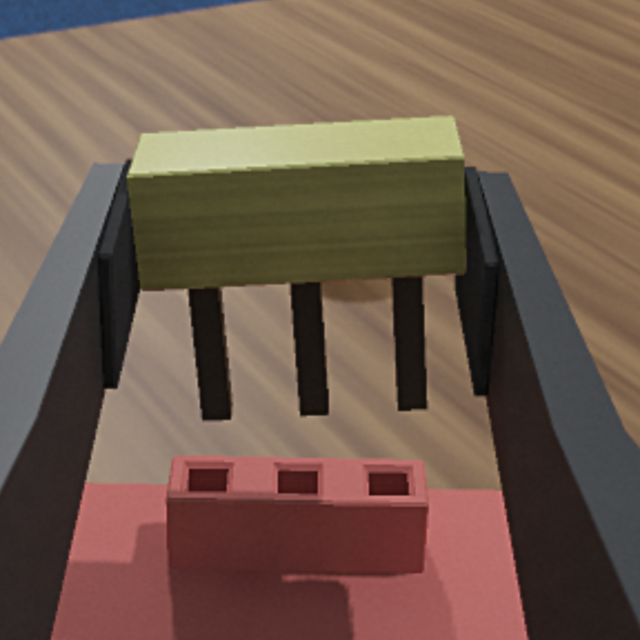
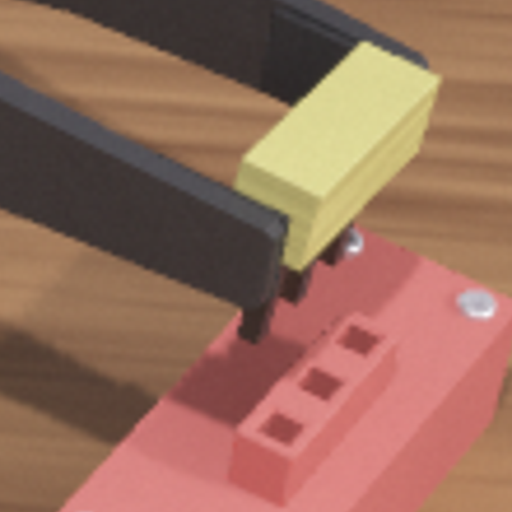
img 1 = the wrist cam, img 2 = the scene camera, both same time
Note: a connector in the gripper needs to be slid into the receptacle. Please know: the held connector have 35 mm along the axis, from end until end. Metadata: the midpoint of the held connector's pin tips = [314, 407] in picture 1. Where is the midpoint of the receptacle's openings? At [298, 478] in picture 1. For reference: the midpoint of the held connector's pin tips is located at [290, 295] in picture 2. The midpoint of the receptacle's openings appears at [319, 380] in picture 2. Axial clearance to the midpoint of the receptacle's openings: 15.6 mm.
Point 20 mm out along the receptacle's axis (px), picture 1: [301, 348]
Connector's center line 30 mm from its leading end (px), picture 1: [298, 183]
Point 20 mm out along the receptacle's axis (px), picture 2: [340, 287]
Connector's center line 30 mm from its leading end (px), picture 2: [335, 142]
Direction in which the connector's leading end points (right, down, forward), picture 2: [-0.08, 0.72, 0.69]
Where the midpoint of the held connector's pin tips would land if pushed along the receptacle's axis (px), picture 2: [275, 367]
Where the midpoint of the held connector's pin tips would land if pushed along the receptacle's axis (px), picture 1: [311, 510]
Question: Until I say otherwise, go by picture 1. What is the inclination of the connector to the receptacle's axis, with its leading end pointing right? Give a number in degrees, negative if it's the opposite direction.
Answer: 5
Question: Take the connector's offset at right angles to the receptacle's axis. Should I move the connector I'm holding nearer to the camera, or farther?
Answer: I should move it farther.
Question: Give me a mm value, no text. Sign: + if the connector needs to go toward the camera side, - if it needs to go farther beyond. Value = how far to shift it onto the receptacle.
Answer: -6.8
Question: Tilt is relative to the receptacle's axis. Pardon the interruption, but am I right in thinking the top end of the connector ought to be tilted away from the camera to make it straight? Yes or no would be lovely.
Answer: No
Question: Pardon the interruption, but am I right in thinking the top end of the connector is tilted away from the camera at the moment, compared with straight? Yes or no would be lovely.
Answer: Yes
